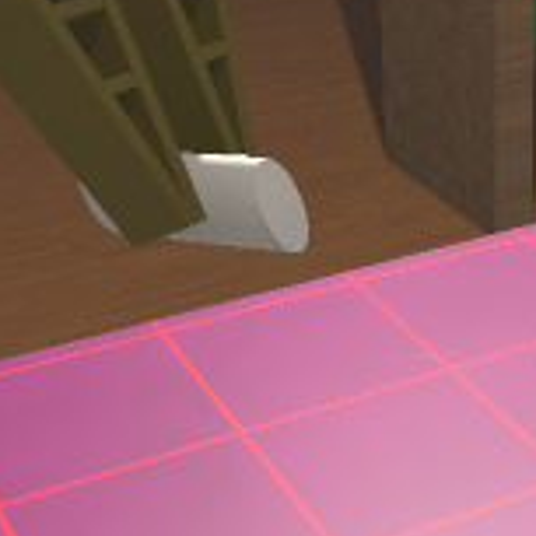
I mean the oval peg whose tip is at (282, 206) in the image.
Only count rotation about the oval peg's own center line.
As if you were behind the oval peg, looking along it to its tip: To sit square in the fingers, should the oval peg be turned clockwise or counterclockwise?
Counterclockwise

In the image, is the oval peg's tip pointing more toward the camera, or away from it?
Toward

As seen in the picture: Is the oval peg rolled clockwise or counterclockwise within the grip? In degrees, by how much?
Counterclockwise, 15°

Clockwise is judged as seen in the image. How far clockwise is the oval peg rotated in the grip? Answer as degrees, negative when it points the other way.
-15
